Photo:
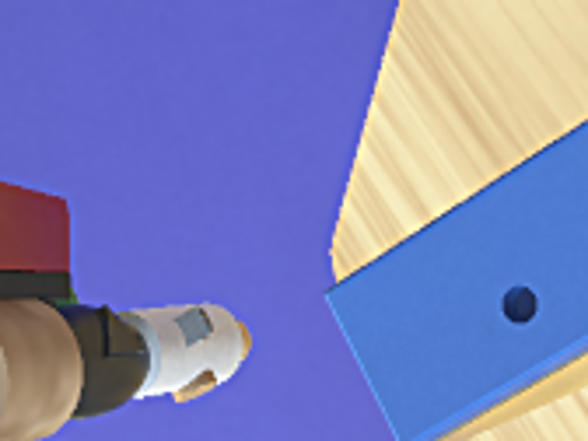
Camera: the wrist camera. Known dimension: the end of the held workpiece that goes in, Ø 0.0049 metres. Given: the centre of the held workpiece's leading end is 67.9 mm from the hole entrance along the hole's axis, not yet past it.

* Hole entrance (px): [519, 304]
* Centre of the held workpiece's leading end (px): [233, 340]
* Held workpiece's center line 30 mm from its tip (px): [65, 363]
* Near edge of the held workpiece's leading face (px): [252, 339]
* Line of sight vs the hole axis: 23.3 degrees
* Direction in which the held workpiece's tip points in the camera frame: [0.45, -0.07, 0.89]
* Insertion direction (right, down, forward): [0.46, -0.04, 0.89]
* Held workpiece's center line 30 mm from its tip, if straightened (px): [63, 352]
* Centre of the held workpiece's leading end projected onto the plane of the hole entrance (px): [489, 323]

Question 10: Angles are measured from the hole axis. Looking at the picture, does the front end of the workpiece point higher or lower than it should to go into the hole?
higher

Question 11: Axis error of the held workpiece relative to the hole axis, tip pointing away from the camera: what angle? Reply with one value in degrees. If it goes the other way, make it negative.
+0.4

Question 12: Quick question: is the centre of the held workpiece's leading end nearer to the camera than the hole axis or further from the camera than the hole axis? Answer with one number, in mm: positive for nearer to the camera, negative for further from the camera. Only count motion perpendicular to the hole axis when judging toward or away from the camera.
-4.9

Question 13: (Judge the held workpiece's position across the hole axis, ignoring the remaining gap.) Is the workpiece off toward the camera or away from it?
away
